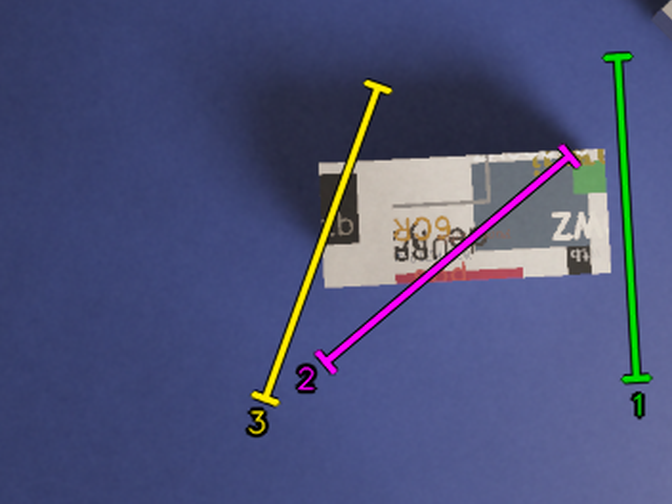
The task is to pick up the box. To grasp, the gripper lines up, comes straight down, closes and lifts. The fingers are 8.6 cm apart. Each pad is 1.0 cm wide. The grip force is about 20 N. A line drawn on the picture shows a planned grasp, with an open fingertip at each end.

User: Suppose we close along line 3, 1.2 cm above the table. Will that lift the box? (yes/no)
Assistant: no
